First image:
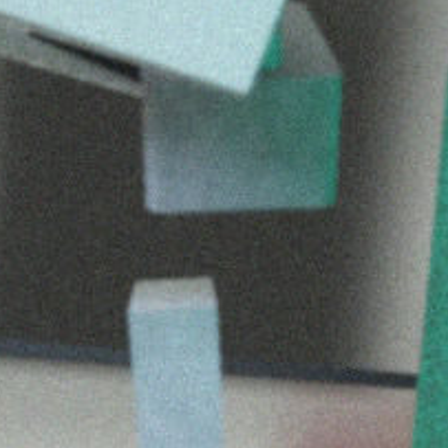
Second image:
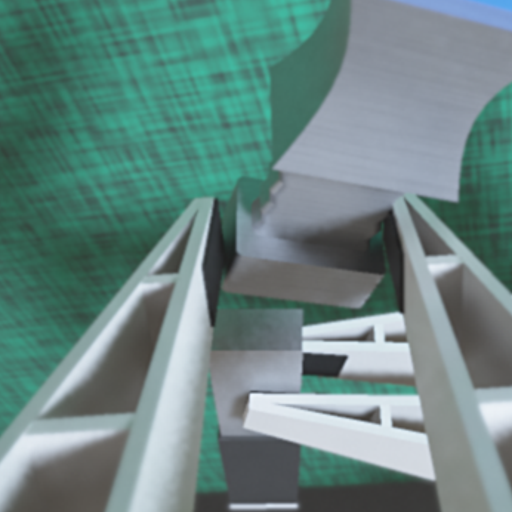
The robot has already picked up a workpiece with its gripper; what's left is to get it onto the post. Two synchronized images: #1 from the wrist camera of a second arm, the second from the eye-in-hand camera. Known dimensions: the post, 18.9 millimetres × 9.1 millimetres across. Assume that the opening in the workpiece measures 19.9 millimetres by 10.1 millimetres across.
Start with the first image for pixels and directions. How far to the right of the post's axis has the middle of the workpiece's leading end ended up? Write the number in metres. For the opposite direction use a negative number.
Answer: 0.007
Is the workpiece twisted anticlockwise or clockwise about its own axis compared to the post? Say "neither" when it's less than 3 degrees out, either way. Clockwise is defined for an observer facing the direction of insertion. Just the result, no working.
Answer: neither
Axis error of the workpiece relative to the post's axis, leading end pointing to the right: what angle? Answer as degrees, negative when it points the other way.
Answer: -2
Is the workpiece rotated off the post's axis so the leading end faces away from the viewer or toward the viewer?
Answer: Away
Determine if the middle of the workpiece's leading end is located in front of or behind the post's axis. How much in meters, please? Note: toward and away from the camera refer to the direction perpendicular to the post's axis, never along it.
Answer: 0.007 m in front
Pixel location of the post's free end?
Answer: [173, 293]
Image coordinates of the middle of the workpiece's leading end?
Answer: [230, 159]
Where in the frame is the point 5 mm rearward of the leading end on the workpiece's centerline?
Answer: [230, 110]
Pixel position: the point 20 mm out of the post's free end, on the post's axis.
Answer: [160, 106]
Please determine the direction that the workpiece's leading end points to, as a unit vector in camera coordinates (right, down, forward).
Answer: [0.00, 0.81, 0.58]
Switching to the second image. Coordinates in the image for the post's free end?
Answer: [255, 329]
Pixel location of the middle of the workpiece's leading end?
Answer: [291, 261]
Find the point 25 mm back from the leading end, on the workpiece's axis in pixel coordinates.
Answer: [336, 179]
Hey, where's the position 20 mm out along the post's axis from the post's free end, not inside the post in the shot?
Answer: [252, 277]
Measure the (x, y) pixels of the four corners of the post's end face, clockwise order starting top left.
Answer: [208, 309], [302, 309], [302, 350], [205, 350]
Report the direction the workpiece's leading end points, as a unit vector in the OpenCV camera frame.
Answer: [-0.33, 0.60, 0.73]
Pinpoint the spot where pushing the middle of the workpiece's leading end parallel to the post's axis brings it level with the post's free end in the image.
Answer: [290, 299]
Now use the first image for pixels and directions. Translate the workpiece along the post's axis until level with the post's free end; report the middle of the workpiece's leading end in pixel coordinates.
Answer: [237, 301]
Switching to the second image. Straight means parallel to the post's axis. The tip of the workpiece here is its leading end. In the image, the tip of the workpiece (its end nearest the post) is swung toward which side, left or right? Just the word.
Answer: left
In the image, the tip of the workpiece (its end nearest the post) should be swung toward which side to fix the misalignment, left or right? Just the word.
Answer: right
